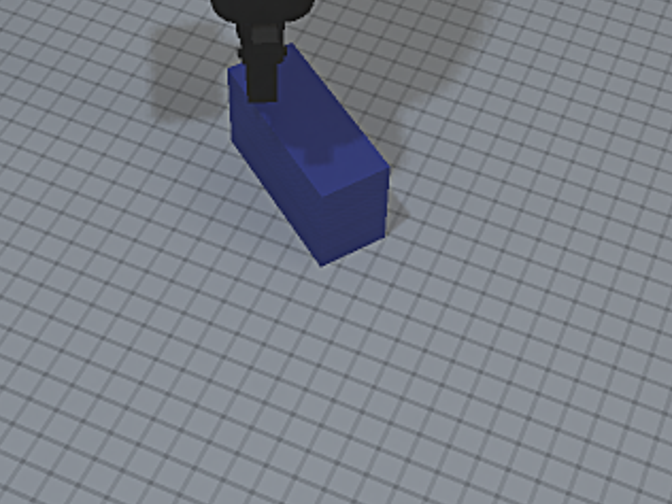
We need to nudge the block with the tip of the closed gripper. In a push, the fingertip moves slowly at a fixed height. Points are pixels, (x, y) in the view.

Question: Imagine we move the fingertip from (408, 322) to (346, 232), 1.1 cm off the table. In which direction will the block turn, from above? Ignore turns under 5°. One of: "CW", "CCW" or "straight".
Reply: straight
